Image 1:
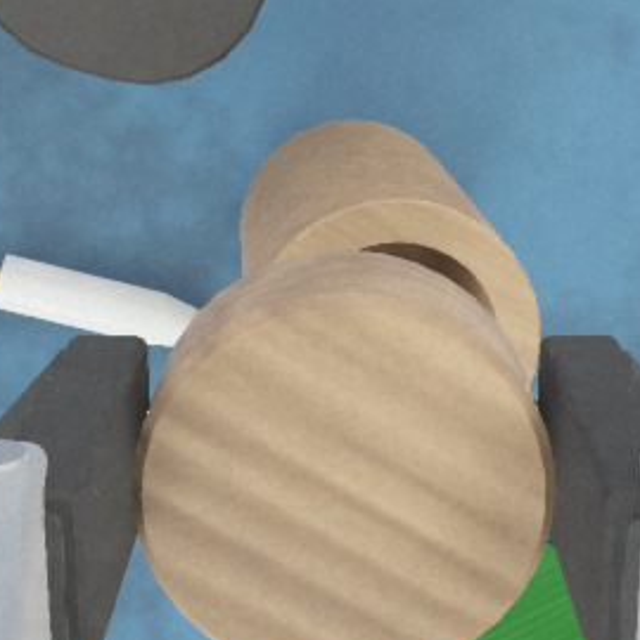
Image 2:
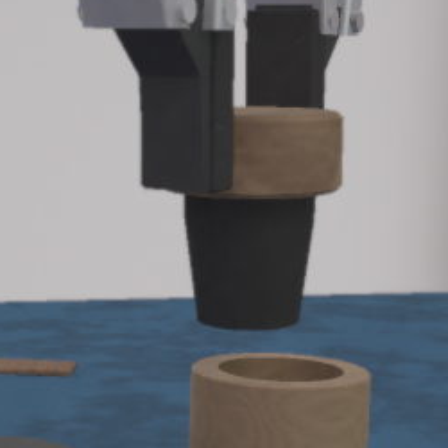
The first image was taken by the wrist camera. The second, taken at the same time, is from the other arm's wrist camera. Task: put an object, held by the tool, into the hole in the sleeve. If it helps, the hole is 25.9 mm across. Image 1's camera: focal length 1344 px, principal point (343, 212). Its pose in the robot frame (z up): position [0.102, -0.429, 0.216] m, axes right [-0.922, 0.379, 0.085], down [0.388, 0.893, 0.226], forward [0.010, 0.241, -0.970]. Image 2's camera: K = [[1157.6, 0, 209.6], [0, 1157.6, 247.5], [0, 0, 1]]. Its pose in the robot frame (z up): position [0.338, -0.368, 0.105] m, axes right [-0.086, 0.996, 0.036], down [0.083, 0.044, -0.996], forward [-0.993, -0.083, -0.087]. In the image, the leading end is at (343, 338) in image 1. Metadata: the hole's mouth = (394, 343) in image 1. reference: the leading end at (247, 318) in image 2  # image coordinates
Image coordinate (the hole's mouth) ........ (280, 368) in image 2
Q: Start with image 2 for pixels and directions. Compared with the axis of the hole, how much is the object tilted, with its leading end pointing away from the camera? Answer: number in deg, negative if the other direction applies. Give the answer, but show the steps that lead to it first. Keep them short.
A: If it were straight, the object would be seen about 82° from end-on
It's seen about 77° from end-on
Its tail end leans 82 - 77 = 5° towards the camera, so its leading end points away from the camera
Answer: 5
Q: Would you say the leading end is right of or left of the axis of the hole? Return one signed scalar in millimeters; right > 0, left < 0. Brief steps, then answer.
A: Leading end at (247, 318), hole at (280, 368)
Gap along the axis ≈ 10.7 mm
Pushed straight in, it lands at (245, 371)
Its miss has a component of 34.9 px left
Scale that way ≈ 4.95 px/mm
Offset = 34.9 / 4.95 = 7.1 mm
Answer: -7.1
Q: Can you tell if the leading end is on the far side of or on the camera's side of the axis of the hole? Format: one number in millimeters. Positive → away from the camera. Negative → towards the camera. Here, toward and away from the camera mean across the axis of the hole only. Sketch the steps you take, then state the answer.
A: Image 2: leading end at (247, 318), hole at (280, 368)
Image 1: leading end at (343, 338), hole at (394, 343)
Let g be the gap along the axis, d the offset away from image 2's camera, and s the offset to the right in image 2
s ≈ -7.1 mm
In image 2 it looks 9.6 mm out along the axis: 0.98 g + 0.19 d = 9.6
In image 1 it looks -5.2 mm across the axis (right is positive): 1.0 d + 0.07 s = -5.2
Solving: g = 10.7 mm, d = -4.7 mm
Answer: -4.7
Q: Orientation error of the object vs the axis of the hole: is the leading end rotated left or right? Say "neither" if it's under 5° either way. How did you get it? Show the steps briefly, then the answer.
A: Leading end at (247, 318)
30 mm back along its center line: (249, 169)
If it were straight, that would be at (253, 168)
The difference has a component of 3.8 px left
At about 5.09 px/mm, that's 3.8 / 5.09 = 0.7 mm
Its tail end leans asin(0.7 / 30) = 1° that way, so its leading end points right
Answer: neither
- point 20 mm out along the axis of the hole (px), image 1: (417, 403)
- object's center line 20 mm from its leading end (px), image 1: (343, 404)
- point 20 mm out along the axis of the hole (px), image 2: (285, 271)
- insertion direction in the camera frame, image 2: [-0.04, 1.00, 0.09]
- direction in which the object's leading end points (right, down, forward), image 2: [-0.01, 0.99, 0.17]
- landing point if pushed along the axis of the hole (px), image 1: (336, 310)
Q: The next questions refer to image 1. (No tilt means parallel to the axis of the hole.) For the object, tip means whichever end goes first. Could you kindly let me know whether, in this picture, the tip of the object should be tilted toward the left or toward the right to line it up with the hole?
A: The tip should be tilted toward the left.
